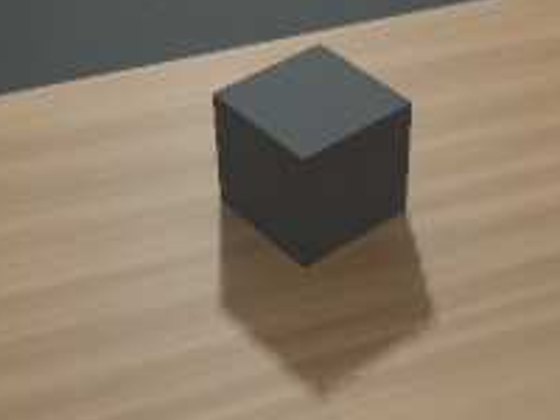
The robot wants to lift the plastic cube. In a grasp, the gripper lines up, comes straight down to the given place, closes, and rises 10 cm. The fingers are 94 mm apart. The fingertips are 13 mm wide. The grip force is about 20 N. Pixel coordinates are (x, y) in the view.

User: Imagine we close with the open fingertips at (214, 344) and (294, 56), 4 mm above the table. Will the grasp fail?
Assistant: Yes.
